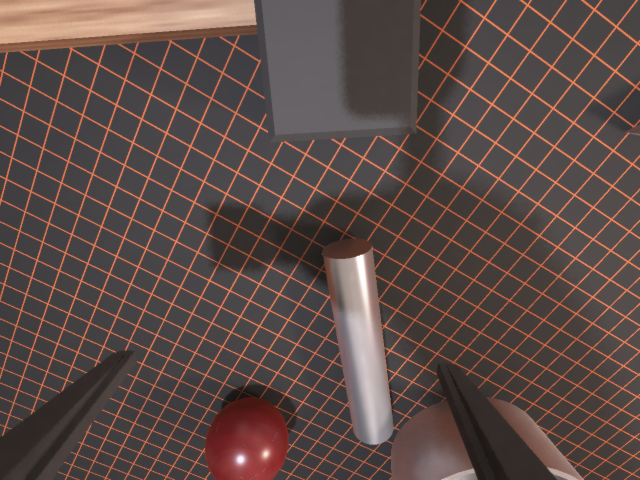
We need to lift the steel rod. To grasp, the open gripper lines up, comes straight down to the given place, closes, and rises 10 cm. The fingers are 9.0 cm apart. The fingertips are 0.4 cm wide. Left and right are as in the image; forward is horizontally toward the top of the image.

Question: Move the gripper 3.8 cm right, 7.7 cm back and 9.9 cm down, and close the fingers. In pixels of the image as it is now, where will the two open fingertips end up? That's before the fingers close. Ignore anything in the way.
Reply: [296, 351] and [439, 357]

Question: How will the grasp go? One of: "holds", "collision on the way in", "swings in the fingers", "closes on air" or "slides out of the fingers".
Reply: holds
